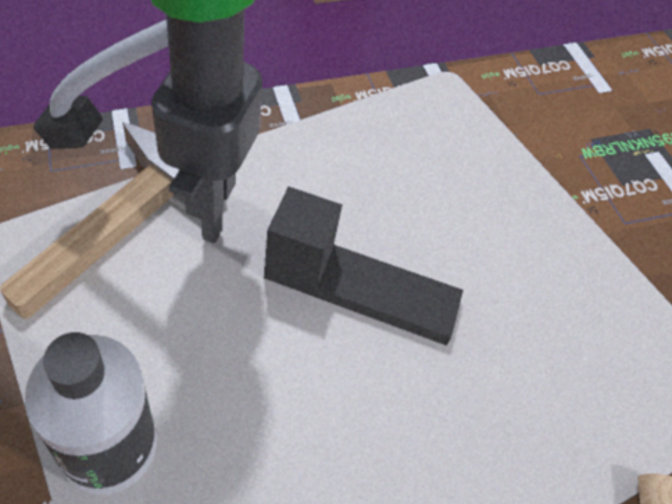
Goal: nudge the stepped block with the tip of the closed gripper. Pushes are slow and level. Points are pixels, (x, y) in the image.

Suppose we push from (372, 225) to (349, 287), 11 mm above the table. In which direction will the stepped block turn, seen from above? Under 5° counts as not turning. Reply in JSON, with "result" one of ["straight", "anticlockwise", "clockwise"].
{"result": "clockwise"}
